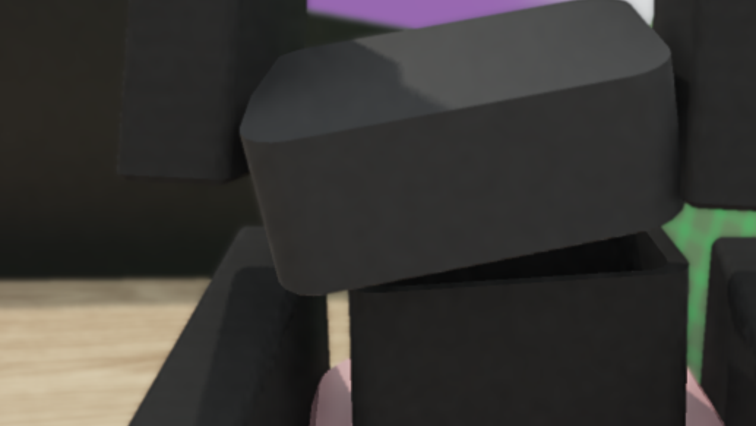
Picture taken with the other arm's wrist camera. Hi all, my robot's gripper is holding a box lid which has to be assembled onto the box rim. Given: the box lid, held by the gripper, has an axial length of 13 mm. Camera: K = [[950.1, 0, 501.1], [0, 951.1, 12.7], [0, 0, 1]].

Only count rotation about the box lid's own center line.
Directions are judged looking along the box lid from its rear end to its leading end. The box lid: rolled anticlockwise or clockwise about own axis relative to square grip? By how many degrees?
9° anticlockwise
